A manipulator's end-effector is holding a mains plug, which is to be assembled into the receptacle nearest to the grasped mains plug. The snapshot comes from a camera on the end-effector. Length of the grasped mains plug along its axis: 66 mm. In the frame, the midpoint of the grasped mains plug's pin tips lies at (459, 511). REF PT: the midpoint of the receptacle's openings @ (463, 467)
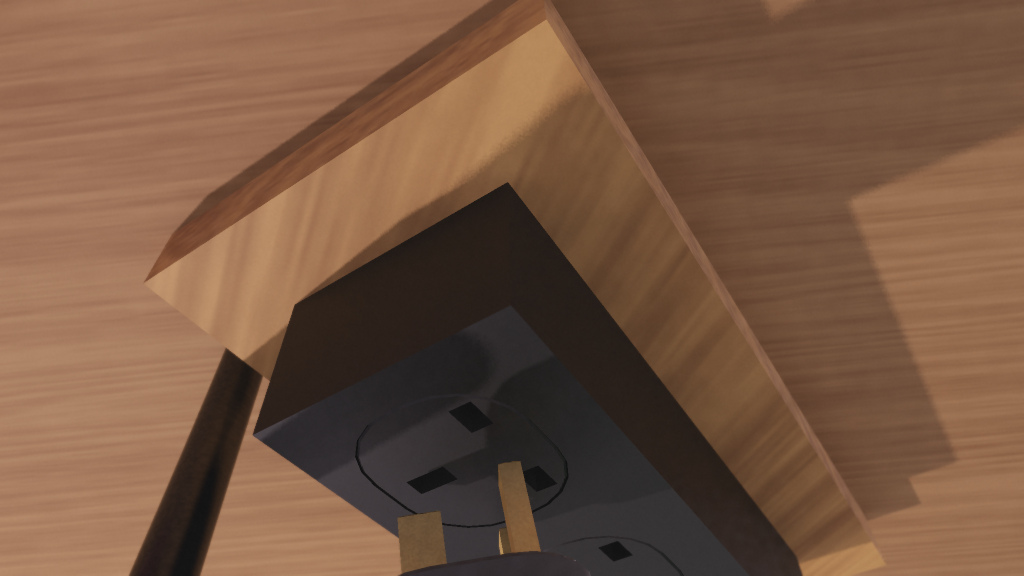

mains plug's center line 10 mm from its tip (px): (466, 560)
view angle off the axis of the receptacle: 54°
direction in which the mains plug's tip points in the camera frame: [-0.18, -0.66, 0.73]
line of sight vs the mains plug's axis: 59°
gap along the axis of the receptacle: 5 mm
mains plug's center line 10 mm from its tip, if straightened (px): (457, 560)
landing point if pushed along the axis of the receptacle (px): (460, 489)
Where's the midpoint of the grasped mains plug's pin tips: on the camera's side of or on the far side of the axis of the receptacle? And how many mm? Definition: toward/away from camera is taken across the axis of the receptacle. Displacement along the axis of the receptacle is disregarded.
far side, 7 mm
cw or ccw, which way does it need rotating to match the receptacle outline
ccw
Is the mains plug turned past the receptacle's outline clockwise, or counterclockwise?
clockwise
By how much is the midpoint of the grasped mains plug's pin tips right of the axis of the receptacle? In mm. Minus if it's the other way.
-1
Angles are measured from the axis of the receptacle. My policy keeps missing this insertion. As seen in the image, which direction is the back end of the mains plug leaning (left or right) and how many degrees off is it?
Right, 10 degrees
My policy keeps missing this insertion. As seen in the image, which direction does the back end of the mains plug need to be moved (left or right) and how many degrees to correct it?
Left, 10 degrees
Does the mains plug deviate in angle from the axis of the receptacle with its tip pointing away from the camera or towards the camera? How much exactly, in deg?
towards, 1°
